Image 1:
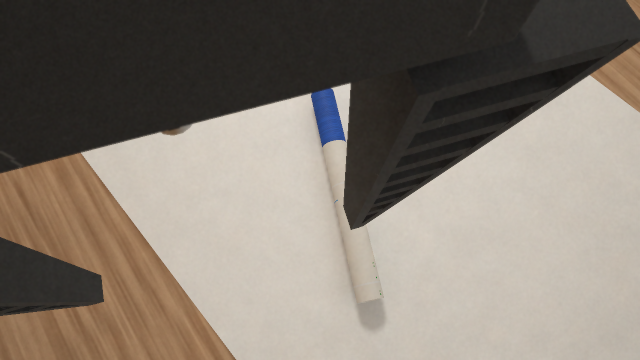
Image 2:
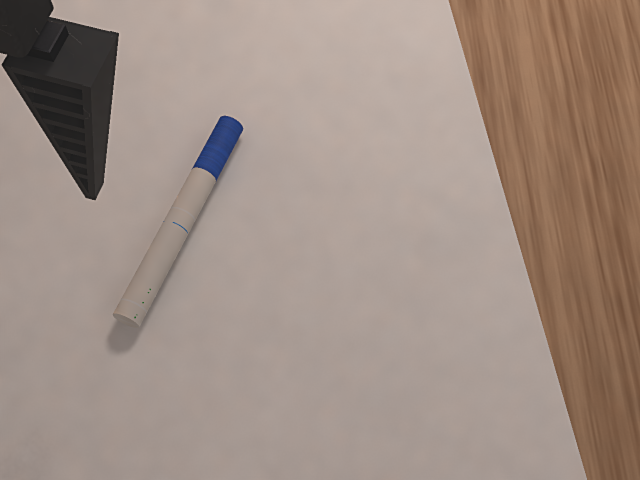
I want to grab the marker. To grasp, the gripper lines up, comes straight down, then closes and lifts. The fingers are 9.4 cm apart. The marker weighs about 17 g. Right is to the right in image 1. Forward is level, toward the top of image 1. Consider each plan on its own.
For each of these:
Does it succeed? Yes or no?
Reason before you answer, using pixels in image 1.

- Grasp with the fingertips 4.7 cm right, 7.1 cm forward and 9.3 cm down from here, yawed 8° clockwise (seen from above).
Open fingertips: [268, 178] and [410, 157]
Their height above the table: 0.7 cm
Way in: clear.
The fingers overlap it by 0.9 cm from their tips.
Width at the pads: 1.6 cm
Once gripped, the pads press on it head-on.
Weight: about 17 g
Center of mass: [344, 187], 1.4 cm horizontally from the middle of where it's gripped
The pads can hold that.
Answer: Yes

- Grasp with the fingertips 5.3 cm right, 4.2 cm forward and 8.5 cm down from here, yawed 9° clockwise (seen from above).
Open fingertips: [274, 218] and [427, 199]
Their height above the table: 1.4 cm
Way in: clear.
The fingers overlap it by 0.2 cm from their tips.
They meet a corner or a slope.
That's too steep for friction to hold.
Answer: No

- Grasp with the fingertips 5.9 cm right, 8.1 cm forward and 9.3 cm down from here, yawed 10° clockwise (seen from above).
Open fingertips: [287, 162] and [428, 146]
Their height above the table: 0.6 cm
Way in: clear.
The fingers overlap it by 1.0 cm from their tips.
Width at the pads: 1.6 cm
Once gripped, the pads press on it head-on.
Weight: about 17 g
Center of mass: [344, 187], 2.2 cm horizontally from the middle of where it's gripped
The pads can hold that.
Answer: Yes

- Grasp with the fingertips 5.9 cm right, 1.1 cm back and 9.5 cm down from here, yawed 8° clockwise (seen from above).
Open fingertips: [283, 313] and [441, 287]
Their height above the table: 0.4 cm
Way in: clear.
The fingers overlap it by 1.2 cm from their tips.
Width at the pads: 1.5 cm
Once gripped, the pads press on it head-on.
Weight: about 17 g
Center of mass: [344, 187], 6.9 cm horizontally from the middle of where it's gripped
The pads can hold that.
Answer: Yes

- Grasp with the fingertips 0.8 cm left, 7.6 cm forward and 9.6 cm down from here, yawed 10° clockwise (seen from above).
Open fingertips: [186, 170] and [327, 155]
Their height above the table: 0.3 cm
Way in: a finger hits the marker at [334, 139].
Answer: No

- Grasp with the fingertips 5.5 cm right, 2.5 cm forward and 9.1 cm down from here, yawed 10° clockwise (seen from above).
Open fingertips: [278, 246] and [431, 228]
Their height above the table: 0.8 cm
Way in: clear.
The fingers overlap it by 0.8 cm from their tips.
Width at the pads: 1.6 cm
Once gripped, the pads press on it about 5° from head-on.
Weight: about 17 g
Center of mass: [344, 187], 3.3 cm horizontally from the middle of where it's gripped
The pads can hold that.
Answer: Yes

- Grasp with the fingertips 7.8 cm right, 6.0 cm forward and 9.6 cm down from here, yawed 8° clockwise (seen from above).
Open fingertips: [316, 197] and [459, 175]
Their height above the table: 0.3 cm
Way in: clear.
The fingers overlap it by 1.3 cm from their tips.
Width at the pads: 1.5 cm
Once gripped, the pads press on it head-on.
Weight: about 17 g
Center of mass: [344, 187], 0.2 cm horizontally from the middle of where it's gripped
The pads can hold that.
Answer: Yes

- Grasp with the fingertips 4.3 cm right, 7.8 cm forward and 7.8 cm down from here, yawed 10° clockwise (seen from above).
Open fingertips: [258, 158] and [408, 141]
Their height above the table: 2.1 cm
Way in: clear.
Between the pads: nothing. They close 0.5 cm short of it.
Answer: No
